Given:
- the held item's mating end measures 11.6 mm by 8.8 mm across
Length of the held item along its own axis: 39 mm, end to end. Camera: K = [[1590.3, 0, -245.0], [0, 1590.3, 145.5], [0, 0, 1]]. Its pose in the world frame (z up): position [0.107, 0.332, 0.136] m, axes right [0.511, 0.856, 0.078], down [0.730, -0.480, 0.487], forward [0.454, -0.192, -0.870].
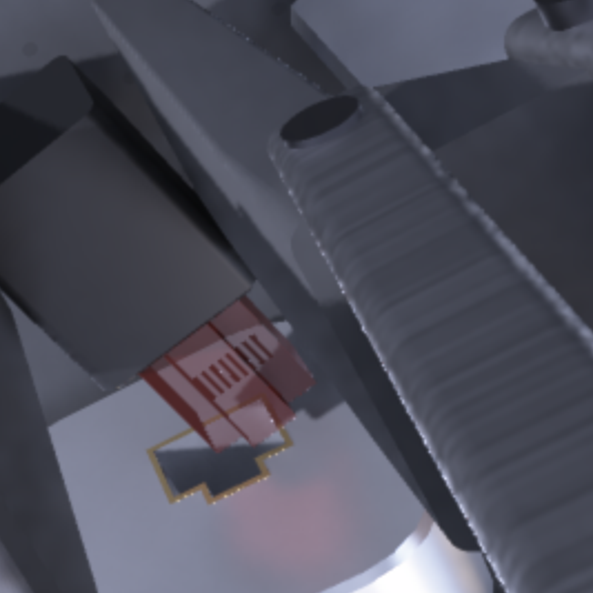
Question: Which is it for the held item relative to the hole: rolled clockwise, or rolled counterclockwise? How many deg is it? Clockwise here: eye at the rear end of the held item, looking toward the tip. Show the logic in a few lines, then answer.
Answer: Across its tip, its midline runs from [209, 434] to [305, 364]
Matched to the hole, that would run from [208, 434] to [306, 365]
So it's rolled about 1° counterclockwise
So: 1 deg counterclockwise
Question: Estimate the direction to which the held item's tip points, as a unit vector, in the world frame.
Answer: [0.98, 0.21, 0.06]
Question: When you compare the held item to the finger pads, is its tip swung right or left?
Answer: Right
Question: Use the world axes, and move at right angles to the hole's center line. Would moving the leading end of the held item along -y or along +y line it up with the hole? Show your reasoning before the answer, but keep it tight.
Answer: Move right ≈ -5.6 mm, along [0.00, 1.00, -0.02]
Move to the far side ≈ 0.1 mm, along [0.00, -0.02, -1.00]
y: -5.6 × 1.0 + 0.1 × -0.02 = -5.6 mm
So: -y
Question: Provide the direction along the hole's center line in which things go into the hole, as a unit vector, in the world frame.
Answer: [1.00, 0.00, 0.00]
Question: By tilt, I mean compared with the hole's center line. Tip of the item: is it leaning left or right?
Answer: Right.
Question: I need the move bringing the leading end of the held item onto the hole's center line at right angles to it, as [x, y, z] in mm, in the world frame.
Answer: [0.0, -5.6, 0.0]
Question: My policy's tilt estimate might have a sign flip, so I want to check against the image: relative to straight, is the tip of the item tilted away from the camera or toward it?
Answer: The tip is tilted toward the camera.
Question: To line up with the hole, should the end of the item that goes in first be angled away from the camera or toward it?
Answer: away
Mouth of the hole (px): [217, 447]
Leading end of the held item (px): [256, 400]
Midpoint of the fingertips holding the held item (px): [50, 162]
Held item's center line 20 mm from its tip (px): [134, 274]
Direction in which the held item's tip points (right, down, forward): [0.68, 0.64, 0.35]
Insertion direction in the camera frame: [0.51, 0.73, 0.45]
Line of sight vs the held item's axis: 51 deg
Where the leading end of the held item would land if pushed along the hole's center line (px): [269, 422]
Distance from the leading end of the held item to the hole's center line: 5.6 mm
